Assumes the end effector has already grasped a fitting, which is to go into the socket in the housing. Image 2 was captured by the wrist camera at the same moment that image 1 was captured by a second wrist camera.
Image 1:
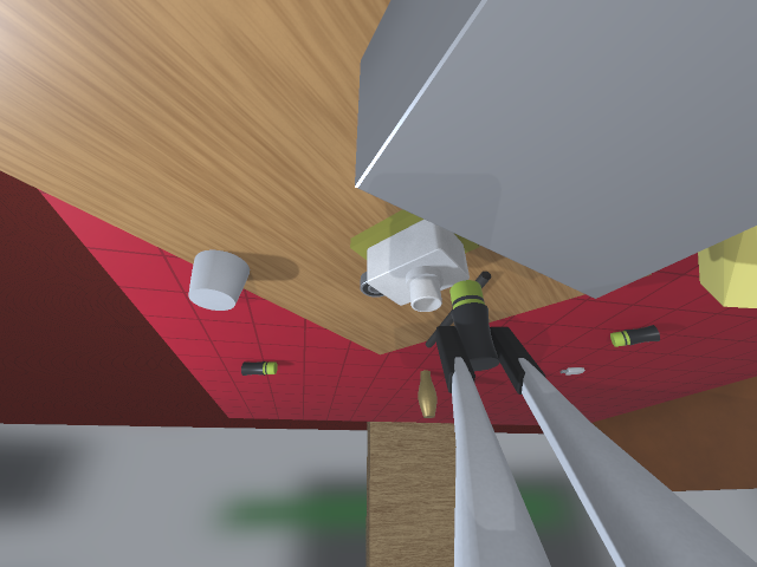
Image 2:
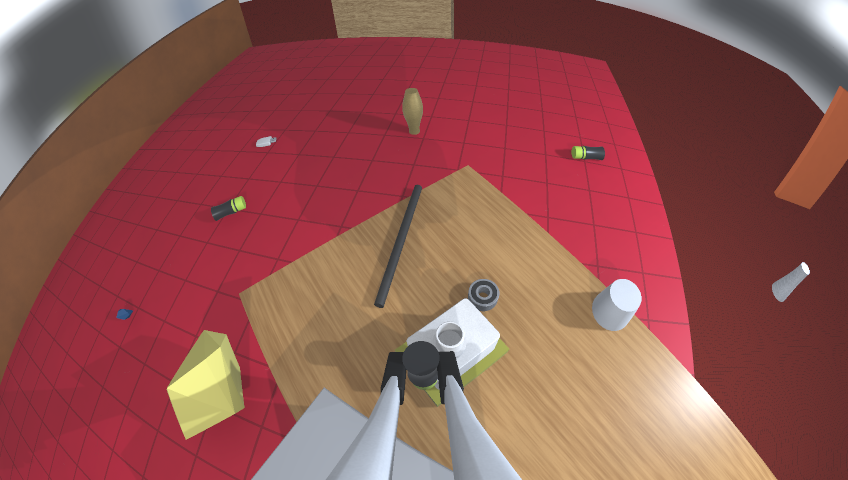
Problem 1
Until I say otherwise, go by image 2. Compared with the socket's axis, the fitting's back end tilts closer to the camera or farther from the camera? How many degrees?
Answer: 0.0°
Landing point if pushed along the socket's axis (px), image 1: (462, 275)
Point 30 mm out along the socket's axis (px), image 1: (431, 358)
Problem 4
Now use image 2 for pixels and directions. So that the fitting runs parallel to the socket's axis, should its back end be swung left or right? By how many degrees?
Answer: 0.3° right
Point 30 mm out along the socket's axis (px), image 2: (451, 313)
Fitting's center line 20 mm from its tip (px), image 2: (422, 367)
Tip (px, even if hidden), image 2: (424, 377)
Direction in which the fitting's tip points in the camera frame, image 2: [0.06, 0.60, 0.80]
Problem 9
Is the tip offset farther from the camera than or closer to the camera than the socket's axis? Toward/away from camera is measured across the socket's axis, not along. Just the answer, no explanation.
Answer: Closer
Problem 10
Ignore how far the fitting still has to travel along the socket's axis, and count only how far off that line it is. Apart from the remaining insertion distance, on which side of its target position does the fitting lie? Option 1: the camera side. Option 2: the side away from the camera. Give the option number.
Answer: 1
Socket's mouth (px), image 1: (426, 304)
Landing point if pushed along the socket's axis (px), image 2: (424, 380)
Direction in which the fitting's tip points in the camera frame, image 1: [-0.02, -0.84, 0.54]
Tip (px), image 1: (465, 288)
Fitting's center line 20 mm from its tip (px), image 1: (472, 327)
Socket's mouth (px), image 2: (450, 334)
